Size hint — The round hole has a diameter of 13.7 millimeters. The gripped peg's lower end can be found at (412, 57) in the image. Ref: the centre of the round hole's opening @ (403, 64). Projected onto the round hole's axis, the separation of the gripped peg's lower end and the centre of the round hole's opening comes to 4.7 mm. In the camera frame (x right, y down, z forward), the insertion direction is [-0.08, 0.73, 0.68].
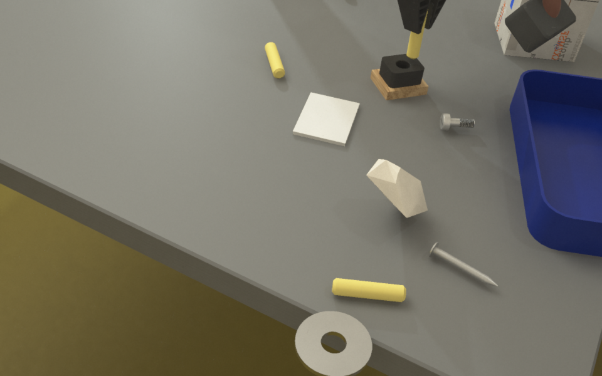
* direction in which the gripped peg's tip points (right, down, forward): [-0.08, 0.80, 0.60]
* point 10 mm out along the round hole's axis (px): (405, 55)
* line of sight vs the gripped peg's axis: 65°
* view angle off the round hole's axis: 58°
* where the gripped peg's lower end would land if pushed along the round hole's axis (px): (411, 61)
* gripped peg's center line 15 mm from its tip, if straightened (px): (415, 43)
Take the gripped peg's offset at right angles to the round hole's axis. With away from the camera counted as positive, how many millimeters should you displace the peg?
-8 mm
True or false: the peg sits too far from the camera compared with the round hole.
True
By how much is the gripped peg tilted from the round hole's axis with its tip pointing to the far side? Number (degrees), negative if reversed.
-6
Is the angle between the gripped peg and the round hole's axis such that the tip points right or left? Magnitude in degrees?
1° right
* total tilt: 6°
